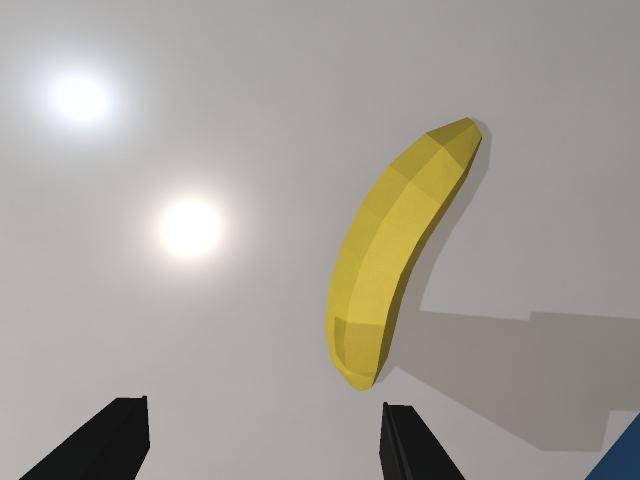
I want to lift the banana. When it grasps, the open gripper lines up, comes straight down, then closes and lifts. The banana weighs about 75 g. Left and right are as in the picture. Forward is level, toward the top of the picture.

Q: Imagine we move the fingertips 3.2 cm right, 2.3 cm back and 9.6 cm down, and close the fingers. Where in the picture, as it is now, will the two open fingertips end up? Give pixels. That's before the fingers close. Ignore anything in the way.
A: (289, 336) and (419, 340)

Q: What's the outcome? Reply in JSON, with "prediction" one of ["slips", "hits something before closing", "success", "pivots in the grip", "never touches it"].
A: {"prediction": "success"}
